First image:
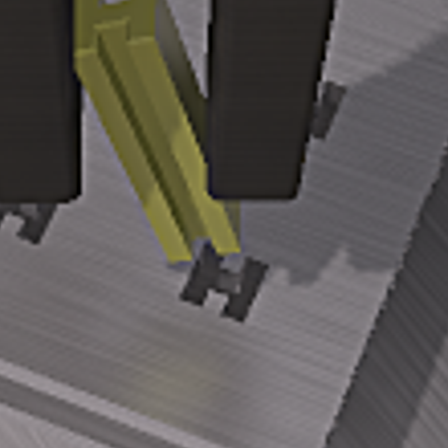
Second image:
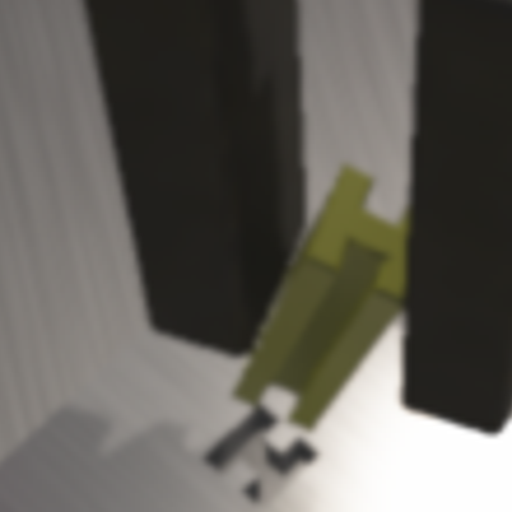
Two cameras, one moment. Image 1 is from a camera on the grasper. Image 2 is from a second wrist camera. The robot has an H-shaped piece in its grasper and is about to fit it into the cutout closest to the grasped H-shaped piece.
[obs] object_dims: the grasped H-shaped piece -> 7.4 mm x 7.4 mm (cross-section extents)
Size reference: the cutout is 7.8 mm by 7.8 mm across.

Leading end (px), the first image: (205, 228)
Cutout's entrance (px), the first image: (224, 281)
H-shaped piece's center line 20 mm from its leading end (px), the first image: (151, 103)
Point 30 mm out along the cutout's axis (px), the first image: (241, 135)
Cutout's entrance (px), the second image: (261, 456)
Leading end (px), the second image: (286, 377)
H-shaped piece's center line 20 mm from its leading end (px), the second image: (337, 294)
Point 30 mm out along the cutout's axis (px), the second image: (241, 269)
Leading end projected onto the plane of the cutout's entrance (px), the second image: (292, 455)
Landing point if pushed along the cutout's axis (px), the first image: (200, 289)
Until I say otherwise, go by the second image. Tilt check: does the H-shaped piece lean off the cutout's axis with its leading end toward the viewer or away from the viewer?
Away
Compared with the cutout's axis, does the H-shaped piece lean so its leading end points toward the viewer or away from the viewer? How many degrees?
Away, 14°
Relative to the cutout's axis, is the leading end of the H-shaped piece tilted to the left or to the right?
Left
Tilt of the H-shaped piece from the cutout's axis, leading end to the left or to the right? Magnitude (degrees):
Left, 12°
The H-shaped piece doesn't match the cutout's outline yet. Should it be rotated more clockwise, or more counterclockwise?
It should be rotated more clockwise.
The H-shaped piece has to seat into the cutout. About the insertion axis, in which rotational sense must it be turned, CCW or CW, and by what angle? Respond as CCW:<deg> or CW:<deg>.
CW:23
